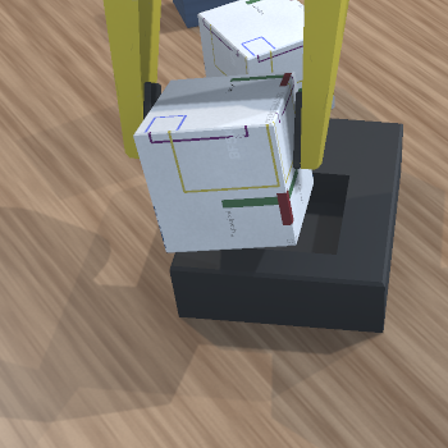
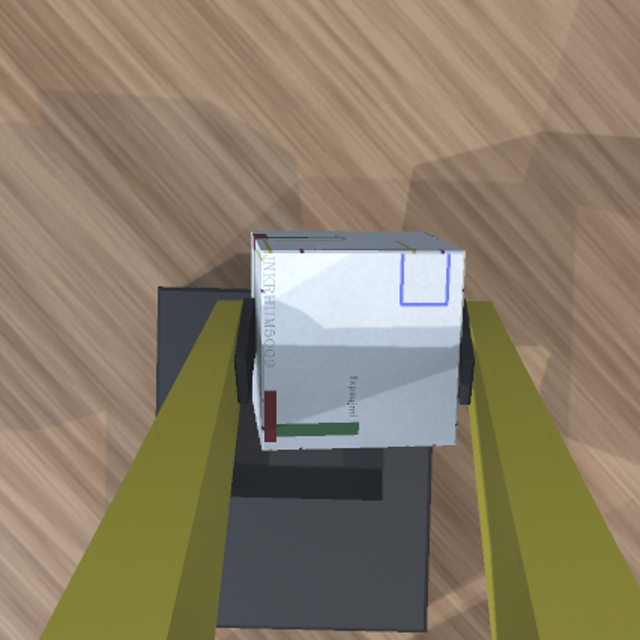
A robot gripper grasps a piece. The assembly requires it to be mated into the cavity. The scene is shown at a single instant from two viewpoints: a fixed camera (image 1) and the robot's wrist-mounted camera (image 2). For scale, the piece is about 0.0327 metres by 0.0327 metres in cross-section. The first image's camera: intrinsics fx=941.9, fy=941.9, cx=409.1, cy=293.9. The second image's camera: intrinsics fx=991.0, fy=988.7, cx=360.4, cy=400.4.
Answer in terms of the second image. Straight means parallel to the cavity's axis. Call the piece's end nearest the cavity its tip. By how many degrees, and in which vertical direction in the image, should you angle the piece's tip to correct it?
13° down
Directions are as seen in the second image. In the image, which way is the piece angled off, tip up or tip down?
Tip up
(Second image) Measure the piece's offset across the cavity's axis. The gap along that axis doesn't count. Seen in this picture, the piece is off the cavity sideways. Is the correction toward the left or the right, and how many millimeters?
Toward the left, 7.2 mm
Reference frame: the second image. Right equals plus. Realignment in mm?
-7.2 mm
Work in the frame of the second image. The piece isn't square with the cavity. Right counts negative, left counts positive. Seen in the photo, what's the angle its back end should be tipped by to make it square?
8°
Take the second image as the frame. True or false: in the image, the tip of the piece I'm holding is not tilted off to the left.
False
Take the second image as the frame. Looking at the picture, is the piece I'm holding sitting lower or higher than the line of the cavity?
higher
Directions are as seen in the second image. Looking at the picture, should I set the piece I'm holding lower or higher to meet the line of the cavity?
lower
